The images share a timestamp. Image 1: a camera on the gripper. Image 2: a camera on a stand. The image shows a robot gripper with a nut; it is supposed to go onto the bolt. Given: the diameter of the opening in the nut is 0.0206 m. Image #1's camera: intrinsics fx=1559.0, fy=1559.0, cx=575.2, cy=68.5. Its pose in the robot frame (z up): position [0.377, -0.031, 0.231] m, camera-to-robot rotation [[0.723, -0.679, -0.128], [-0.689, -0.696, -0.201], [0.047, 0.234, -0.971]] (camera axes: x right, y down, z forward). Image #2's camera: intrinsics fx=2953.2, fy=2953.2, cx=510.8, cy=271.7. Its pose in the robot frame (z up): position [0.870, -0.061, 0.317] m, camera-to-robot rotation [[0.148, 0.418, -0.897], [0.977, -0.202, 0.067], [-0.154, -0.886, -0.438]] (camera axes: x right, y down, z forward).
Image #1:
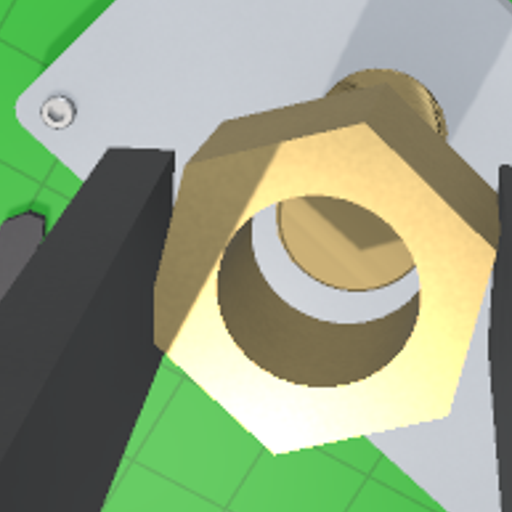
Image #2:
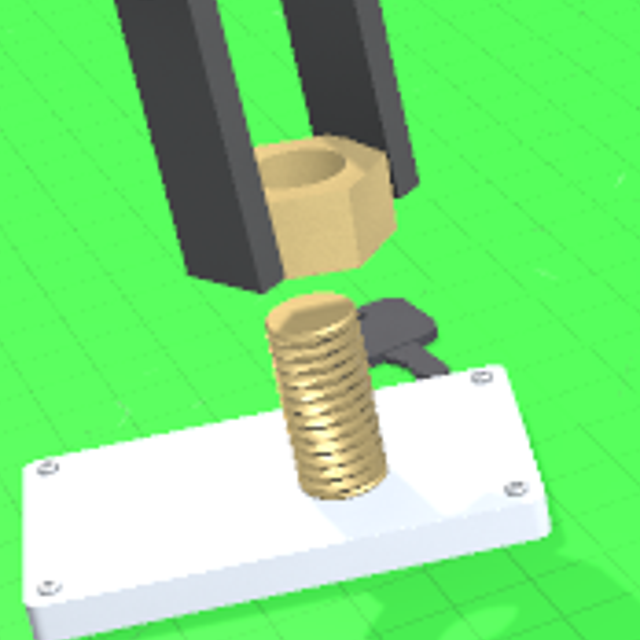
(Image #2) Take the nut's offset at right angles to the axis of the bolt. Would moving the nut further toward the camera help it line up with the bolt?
No
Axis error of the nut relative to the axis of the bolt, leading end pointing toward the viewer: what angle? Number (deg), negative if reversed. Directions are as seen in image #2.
2.0
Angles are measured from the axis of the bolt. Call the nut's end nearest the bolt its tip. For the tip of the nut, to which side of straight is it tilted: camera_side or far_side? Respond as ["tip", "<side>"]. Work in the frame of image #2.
["tip", "camera_side"]
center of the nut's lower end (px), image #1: (344, 236)
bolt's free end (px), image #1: (355, 219)
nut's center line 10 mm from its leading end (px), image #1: (329, 268)
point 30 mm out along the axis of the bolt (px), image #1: (329, 314)
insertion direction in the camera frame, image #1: [-0.05, -0.23, 0.97]
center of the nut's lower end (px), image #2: (307, 245)
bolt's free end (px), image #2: (309, 313)
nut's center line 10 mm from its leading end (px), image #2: (300, 200)
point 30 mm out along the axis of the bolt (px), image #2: (282, 182)
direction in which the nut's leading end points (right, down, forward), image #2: [0.12, 0.91, 0.40]
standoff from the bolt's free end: 16 mm
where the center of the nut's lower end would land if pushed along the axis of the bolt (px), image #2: (322, 316)
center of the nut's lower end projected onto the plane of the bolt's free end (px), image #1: (357, 191)
